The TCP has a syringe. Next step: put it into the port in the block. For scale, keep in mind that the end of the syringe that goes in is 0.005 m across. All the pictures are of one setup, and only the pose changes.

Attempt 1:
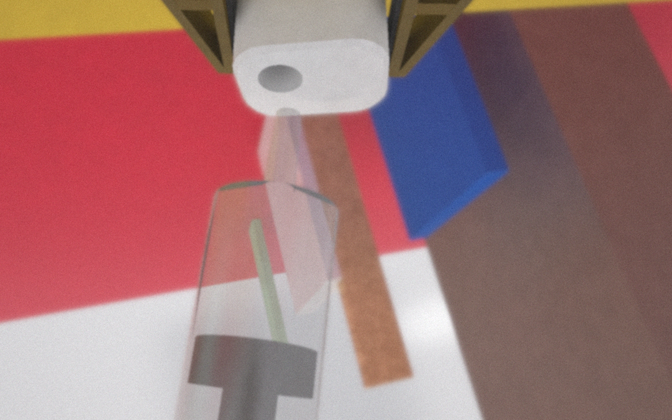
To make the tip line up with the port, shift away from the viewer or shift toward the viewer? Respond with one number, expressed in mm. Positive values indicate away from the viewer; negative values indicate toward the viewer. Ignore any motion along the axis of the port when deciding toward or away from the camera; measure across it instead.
1.4
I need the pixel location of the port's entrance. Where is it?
[280, 79]

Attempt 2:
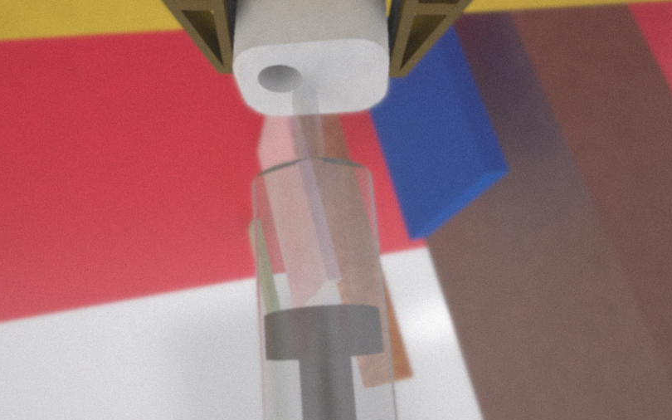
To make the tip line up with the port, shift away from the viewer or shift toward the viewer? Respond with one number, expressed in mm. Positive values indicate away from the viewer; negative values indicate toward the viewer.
-0.5
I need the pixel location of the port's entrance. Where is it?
[280, 79]

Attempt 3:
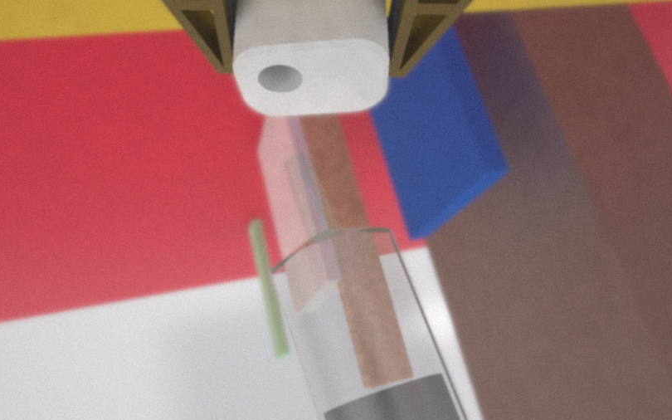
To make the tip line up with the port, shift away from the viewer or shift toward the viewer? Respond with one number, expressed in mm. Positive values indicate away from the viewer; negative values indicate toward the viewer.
1.2
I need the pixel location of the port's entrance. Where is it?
[280, 79]

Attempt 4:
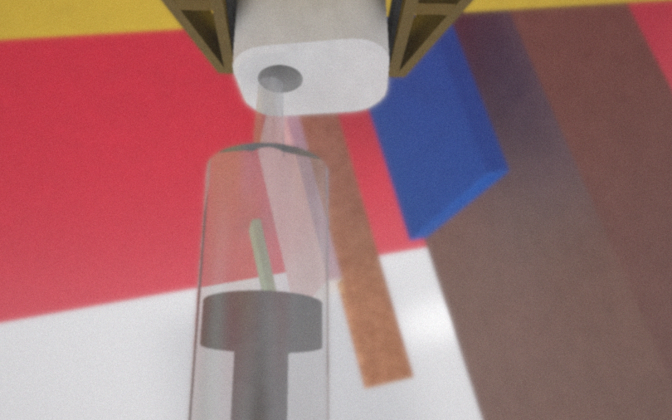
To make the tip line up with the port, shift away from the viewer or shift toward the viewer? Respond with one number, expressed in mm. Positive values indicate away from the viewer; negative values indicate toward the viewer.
0.4
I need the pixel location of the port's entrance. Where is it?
[280, 79]

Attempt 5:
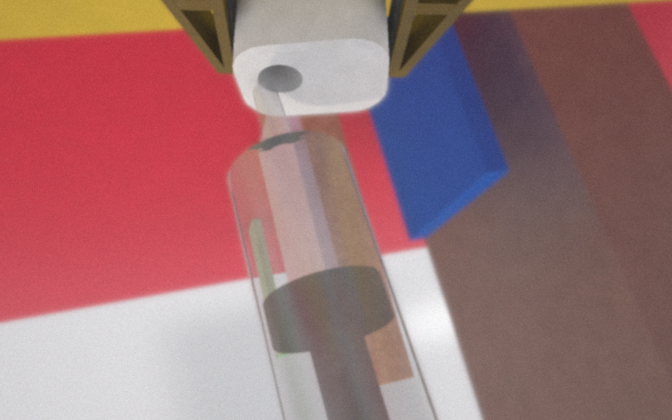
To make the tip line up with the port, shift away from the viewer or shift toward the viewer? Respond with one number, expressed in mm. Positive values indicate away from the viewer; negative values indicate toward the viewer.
-1.3
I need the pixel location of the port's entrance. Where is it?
[280, 79]

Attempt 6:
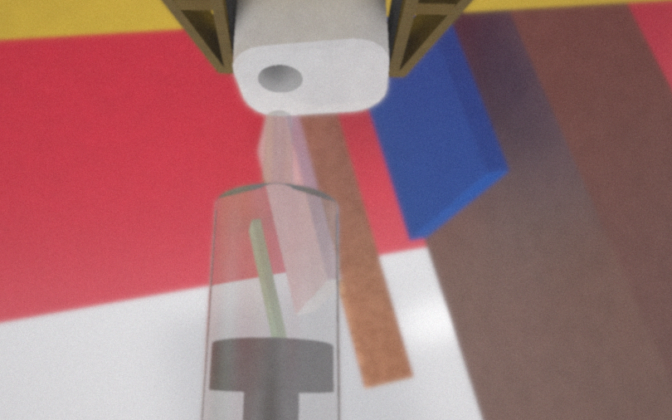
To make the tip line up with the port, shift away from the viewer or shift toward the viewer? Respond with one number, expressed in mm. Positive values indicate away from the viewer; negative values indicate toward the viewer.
0.0
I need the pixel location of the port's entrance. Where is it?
[280, 79]

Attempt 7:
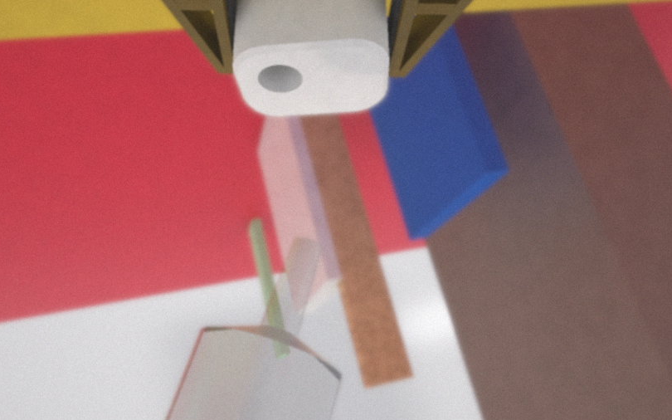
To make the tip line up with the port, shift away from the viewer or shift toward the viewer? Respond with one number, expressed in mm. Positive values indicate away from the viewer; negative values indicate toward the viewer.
5.4
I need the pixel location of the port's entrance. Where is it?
[280, 79]
